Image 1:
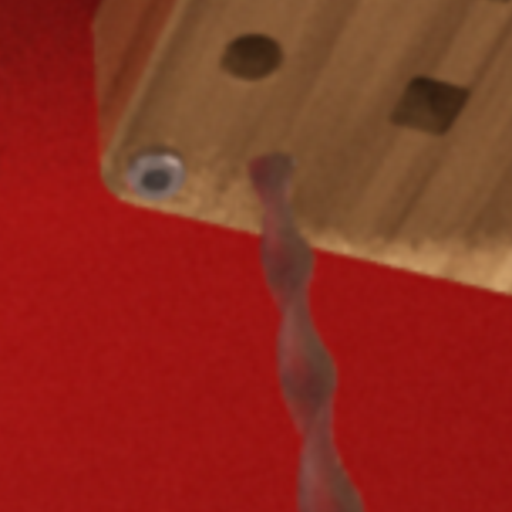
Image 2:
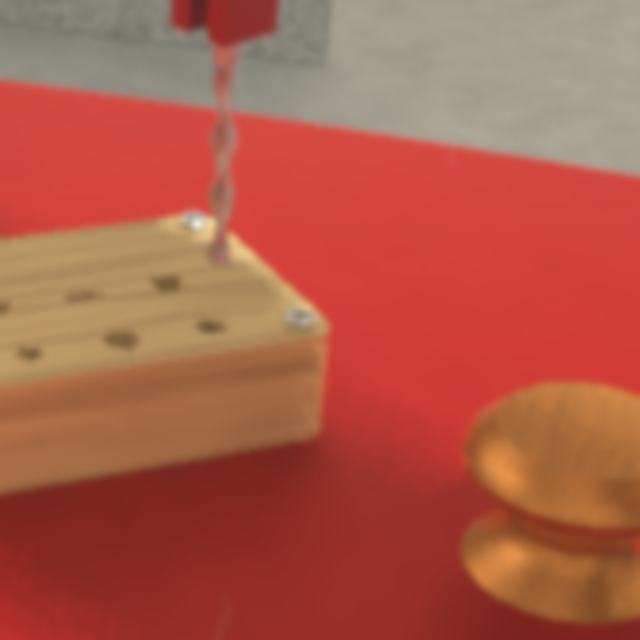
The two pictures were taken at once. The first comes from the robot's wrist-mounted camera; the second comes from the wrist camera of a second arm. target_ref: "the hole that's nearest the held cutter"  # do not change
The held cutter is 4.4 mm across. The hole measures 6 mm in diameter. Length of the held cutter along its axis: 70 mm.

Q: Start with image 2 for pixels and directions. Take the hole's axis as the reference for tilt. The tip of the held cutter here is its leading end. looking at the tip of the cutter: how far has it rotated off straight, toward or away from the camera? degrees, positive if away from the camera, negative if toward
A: +3°
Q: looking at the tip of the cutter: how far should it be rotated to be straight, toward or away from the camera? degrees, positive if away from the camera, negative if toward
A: -3°
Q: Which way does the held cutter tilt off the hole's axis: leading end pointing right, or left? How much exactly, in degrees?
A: 1 deg right
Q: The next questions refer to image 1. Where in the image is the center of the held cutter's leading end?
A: [271, 162]
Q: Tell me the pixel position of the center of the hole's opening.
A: [252, 59]
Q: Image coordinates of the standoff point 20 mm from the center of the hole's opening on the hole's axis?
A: [284, 222]
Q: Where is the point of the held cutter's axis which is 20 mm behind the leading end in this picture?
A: [303, 347]
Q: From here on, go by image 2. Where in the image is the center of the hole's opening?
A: [211, 326]
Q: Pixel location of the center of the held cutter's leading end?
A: [218, 263]
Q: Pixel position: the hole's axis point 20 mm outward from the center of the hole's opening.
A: [217, 225]
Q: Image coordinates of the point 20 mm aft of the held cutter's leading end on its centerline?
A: [222, 162]
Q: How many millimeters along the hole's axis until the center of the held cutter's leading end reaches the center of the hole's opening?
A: 12 mm
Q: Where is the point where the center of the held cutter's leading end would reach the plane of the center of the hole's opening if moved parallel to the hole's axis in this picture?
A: [214, 324]
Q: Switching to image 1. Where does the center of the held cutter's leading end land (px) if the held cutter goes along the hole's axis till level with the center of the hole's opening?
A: [252, 66]
